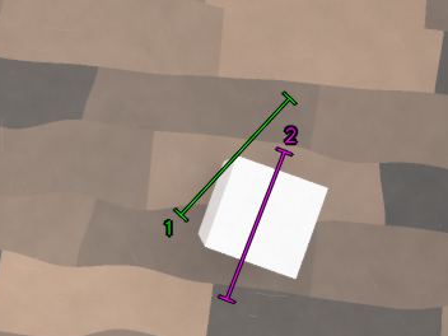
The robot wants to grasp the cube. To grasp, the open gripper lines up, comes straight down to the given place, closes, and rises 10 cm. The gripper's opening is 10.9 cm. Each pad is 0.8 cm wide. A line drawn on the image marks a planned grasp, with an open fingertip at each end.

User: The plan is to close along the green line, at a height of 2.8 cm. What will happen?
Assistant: A finger catches its edge, and pushes it aside.
